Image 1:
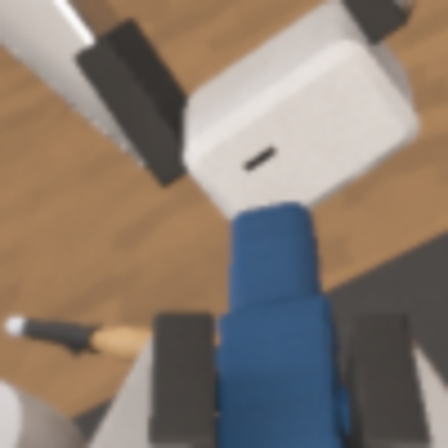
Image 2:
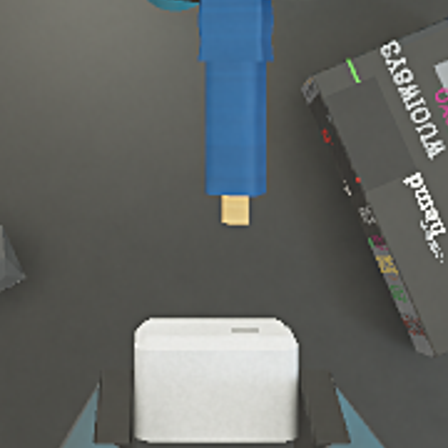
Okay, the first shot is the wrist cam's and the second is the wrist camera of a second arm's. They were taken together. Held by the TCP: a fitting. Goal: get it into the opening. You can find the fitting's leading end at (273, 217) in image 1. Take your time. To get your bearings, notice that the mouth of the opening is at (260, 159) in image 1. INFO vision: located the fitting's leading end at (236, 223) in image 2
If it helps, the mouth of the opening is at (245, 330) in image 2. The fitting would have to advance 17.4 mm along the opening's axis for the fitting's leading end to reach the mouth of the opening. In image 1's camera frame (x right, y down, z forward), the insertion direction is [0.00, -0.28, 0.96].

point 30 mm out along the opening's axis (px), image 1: (265, 283)
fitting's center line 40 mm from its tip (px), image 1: (281, 414)
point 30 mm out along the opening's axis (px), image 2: (245, 144)
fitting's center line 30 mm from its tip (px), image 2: (235, 35)
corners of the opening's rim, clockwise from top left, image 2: (231, 329), (258, 329), (259, 331), (231, 331)
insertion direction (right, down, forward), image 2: [0.00, 1.00, 0.04]
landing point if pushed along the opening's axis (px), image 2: (235, 330)
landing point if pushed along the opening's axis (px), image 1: (269, 150)
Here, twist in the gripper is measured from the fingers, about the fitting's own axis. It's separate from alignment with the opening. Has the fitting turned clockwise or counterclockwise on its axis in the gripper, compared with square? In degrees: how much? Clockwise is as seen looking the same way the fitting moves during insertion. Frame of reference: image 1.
Can't tell exactly from this view: probably between 8° counterclockwise and 41° counterclockwise. I'd look again from closer, or from another side.
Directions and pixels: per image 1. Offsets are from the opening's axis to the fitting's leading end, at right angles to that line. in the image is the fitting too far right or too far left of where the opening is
too far right
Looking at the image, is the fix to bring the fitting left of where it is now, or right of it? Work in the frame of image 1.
The fix is to bring it left.
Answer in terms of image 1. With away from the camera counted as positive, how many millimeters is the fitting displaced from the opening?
-1.1 mm
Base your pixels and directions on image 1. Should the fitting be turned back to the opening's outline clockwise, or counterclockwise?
counterclockwise
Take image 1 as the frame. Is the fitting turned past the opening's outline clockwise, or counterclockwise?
clockwise
